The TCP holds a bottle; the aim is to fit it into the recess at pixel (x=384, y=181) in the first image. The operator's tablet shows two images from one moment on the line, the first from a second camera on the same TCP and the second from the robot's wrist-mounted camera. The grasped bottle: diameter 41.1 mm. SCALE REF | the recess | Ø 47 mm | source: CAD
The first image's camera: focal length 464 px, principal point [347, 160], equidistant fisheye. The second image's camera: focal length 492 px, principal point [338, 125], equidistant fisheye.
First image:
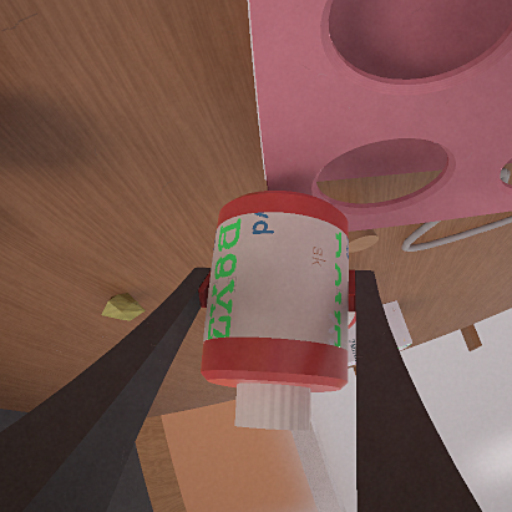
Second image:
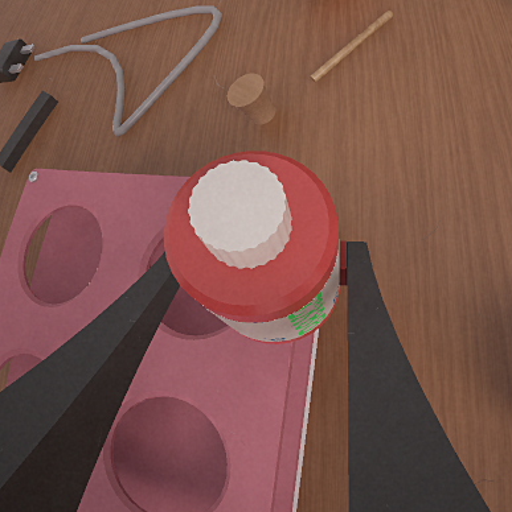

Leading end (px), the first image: [283, 218]
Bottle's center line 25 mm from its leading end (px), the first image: [278, 294]
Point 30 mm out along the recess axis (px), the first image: [402, 262]
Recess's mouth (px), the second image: [196, 273]
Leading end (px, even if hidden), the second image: [276, 282]
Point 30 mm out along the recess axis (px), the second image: [157, 245]
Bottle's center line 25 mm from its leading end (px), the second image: [265, 260]
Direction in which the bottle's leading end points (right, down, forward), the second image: [0.01, 0.54, 0.84]
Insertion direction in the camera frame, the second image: [0.17, 0.54, 0.82]
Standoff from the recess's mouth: 12.0 mm
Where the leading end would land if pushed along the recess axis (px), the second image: [286, 291]
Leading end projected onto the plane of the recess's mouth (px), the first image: [280, 186]
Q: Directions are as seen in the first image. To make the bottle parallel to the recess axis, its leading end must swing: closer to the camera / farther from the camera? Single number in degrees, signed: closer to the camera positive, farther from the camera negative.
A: 1.1
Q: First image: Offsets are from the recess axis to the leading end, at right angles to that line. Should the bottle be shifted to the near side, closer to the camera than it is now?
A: No
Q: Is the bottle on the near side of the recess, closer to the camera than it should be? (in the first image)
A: Yes
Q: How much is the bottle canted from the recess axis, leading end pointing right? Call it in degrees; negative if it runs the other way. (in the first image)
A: 9.0
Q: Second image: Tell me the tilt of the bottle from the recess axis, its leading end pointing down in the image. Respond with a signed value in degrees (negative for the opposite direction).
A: -0.7
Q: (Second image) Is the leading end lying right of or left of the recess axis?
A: Right
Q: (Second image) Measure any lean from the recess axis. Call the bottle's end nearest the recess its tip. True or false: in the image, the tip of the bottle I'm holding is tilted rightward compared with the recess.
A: False
